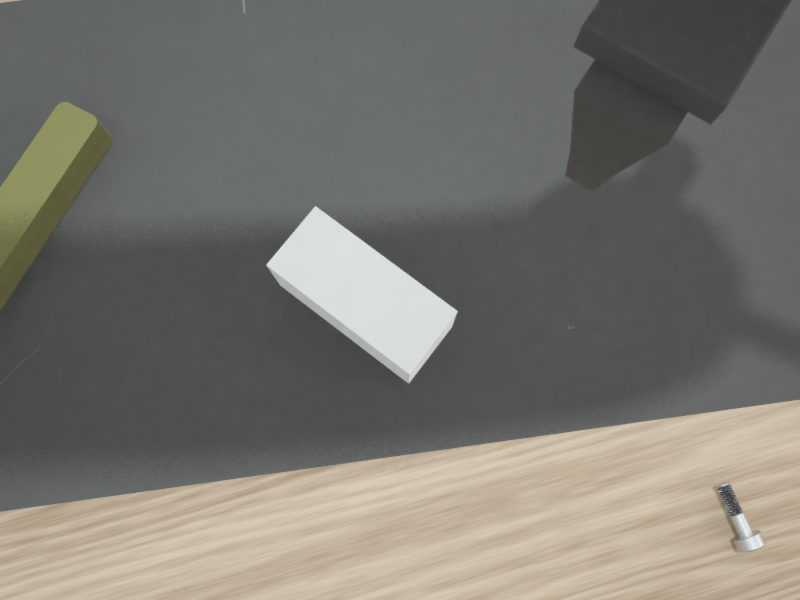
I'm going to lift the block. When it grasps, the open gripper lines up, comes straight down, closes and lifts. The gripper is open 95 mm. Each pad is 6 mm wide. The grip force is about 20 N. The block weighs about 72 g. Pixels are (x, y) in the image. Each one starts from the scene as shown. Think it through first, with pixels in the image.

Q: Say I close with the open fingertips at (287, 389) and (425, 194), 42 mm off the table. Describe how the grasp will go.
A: Way in: clear.
Between the pads: nothing. They close 7 mm short of it.
Answer: The fingers miss it, and close on air.

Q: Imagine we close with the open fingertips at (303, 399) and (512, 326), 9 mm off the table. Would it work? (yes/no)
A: Way in: clear.
The fingers overlap it by 25 mm from their tips.
They meet a corner or a slope.
That's too steep for friction to hold.
Answer: no

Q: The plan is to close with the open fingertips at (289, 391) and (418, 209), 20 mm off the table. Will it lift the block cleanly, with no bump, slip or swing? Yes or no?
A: Way in: clear.
The fingers overlap it by 15 mm from their tips.
Width at the pads: 31 mm
Once gripped, the pads press on it head-on.
Weight: about 72 g
Center of mass: (363, 297), 3 mm horizontally from the middle of where it's gripped
The pads can hold that.
Answer: Yes

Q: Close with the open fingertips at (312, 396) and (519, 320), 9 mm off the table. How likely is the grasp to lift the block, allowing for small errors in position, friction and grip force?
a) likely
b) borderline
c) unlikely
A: Way in: clear.
The fingers overlap it by 26 mm from their tips.
They meet a corner or a slope.
That's too steep for friction to hold.
Answer: c

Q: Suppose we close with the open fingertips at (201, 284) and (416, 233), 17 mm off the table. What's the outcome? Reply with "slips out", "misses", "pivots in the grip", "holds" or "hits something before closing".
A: Way in: clear.
The fingers overlap it by 18 mm from their tips.
They meet a corner or a slope.
That's too steep for friction to hold.
Answer: slips out

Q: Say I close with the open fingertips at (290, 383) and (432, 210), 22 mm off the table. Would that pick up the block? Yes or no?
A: Way in: clear.
The fingers overlap it by 13 mm from their tips.
Width at the pads: 31 mm
Once gripped, the pads press on it head-on.
Weight: about 72 g
Center of mass: (363, 297), 2 mm horizontally from the middle of where it's gripped
The pads can hold that.
Answer: Yes

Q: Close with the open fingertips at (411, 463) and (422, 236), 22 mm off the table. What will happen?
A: Way in: clear.
The fingers overlap it by 13 mm from their tips.
They meet a corner or a slope.
That's too steep for friction to hold.
Answer: It slips out as the fingers close.

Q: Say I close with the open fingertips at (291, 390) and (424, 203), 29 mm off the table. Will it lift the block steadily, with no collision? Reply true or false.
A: Way in: clear.
The fingers overlap it by 6 mm from their tips.
Width at the pads: 31 mm
Once gripped, the pads press on it head-on.
Weight: about 72 g
Center of mass: (363, 297), 1 mm horizontally from the middle of where it's gripped
The pads can hold that.
Answer: true
